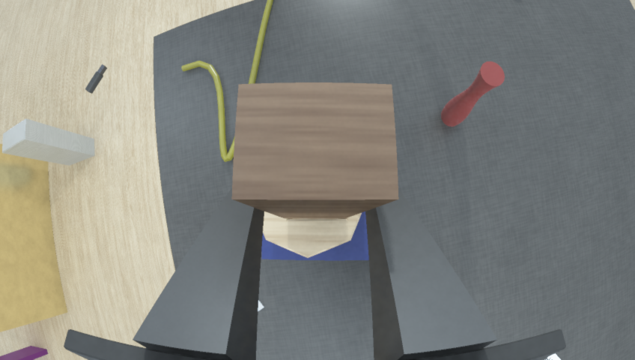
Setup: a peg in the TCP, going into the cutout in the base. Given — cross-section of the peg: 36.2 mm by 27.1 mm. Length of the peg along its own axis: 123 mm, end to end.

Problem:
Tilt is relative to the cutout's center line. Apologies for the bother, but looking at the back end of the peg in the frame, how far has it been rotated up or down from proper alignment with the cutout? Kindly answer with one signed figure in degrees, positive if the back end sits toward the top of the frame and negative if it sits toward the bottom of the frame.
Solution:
+4°
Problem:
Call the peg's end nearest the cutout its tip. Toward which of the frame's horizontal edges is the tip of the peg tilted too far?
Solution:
Toward the bottom edge
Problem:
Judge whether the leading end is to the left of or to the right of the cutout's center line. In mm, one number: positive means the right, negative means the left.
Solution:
-0.1
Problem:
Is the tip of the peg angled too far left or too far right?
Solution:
Too far left
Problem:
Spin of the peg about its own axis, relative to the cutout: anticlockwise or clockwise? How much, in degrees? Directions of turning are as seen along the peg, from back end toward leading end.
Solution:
0 degrees
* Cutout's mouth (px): (316, 197)
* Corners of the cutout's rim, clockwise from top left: (287, 175), (345, 174), (346, 219), (288, 219)
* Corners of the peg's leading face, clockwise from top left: (284, 173), (344, 173), (345, 218), (284, 218)
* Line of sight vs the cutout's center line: 7 degrees
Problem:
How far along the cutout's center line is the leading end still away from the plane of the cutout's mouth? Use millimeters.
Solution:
Unclear from nearly end-on: about 1 to 22 mm. A side view would help.
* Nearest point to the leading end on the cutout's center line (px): (314, 196)
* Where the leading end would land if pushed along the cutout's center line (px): (316, 196)
